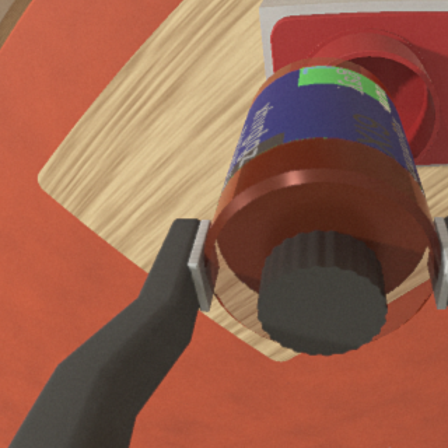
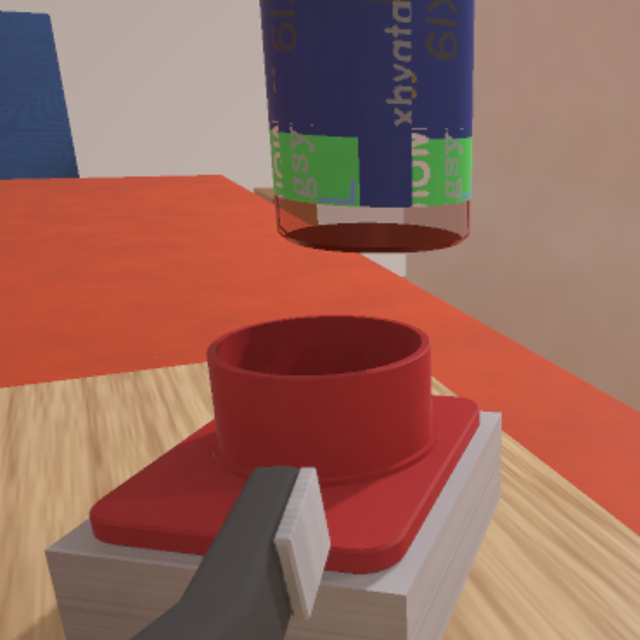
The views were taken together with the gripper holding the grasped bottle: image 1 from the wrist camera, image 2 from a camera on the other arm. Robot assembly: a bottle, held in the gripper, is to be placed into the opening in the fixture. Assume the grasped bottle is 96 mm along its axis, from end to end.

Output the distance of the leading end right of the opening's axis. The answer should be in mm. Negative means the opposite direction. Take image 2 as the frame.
18

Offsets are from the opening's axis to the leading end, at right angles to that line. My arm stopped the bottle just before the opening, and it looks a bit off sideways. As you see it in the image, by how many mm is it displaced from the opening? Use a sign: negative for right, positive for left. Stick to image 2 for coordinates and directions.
-18 mm

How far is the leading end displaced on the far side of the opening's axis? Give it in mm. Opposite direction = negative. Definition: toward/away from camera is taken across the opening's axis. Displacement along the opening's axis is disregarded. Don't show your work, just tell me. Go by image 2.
14

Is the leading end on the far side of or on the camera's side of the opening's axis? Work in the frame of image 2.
Far side

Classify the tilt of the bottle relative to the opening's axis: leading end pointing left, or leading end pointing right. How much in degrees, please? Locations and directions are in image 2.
Left, 1°
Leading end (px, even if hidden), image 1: (323, 127)
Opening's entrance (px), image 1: (369, 120)
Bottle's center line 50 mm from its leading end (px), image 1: (322, 200)
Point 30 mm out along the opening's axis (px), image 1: (375, 153)
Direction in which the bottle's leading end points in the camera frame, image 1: [0.00, -0.52, 0.85]
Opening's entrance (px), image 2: (321, 342)
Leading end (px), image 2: (375, 236)
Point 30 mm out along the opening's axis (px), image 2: (313, 239)
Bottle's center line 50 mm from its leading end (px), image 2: (370, 54)
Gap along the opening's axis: 28 mm
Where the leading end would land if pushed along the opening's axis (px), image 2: (380, 327)
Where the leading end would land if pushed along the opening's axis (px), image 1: (323, 99)

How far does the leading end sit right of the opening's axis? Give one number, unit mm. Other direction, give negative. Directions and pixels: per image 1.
-19

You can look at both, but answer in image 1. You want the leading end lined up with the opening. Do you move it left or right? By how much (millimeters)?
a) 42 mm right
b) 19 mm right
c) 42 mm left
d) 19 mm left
b
